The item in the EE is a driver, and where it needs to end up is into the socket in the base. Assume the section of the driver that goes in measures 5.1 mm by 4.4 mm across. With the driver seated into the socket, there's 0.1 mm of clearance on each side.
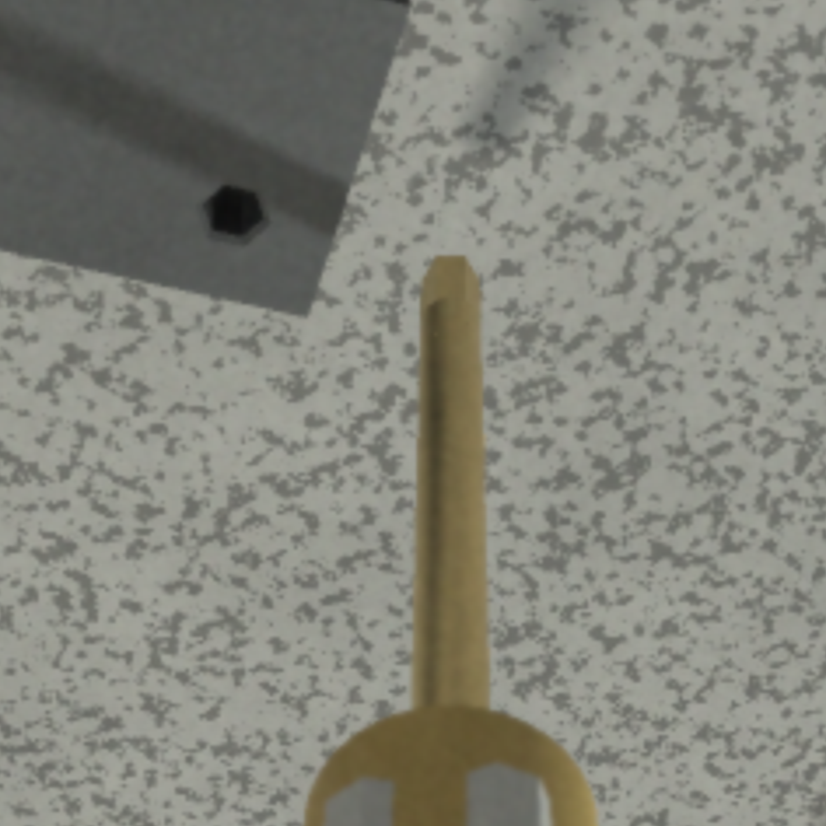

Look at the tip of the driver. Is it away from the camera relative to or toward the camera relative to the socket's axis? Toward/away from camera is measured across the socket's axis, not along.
Away
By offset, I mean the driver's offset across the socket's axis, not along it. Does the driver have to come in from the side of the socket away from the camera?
Yes
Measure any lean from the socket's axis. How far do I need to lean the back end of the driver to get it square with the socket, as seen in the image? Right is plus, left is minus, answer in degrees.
3.5°
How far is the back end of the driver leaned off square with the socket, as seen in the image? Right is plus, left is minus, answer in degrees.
-3.5°
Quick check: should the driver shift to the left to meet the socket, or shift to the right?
It should shift to the left.
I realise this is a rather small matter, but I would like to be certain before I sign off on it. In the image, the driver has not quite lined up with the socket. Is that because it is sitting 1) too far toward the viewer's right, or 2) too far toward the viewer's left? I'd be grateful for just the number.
1
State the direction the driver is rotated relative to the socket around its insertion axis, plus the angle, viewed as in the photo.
counterclockwise, 17.5°
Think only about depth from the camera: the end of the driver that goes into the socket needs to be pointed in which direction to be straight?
Toward the camera
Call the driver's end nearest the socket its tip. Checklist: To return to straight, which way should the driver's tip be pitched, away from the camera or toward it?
The tip should be pitched 15.3° toward the camera.
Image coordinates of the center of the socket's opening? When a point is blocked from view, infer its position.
(233, 215)
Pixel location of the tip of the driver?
(450, 279)
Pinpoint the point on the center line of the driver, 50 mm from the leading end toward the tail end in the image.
(450, 558)
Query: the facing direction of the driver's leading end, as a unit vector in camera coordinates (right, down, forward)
[0.00, -0.63, 0.78]
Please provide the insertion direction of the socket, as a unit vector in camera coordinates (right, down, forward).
[-0.07, -0.81, 0.59]
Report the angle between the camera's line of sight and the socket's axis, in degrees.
35.5°
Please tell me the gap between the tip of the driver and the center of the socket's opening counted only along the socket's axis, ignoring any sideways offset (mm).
3.0 mm
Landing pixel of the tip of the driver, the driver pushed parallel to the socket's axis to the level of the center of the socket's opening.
(448, 257)
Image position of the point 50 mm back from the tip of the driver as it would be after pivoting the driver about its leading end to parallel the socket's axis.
(497, 704)
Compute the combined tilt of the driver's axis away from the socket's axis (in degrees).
15.7°
